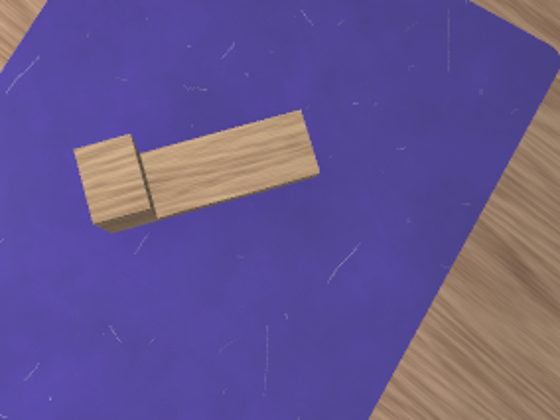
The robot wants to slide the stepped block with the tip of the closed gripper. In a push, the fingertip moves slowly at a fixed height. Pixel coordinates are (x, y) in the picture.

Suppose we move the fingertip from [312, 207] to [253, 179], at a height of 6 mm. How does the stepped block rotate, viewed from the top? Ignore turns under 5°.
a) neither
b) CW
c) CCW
c
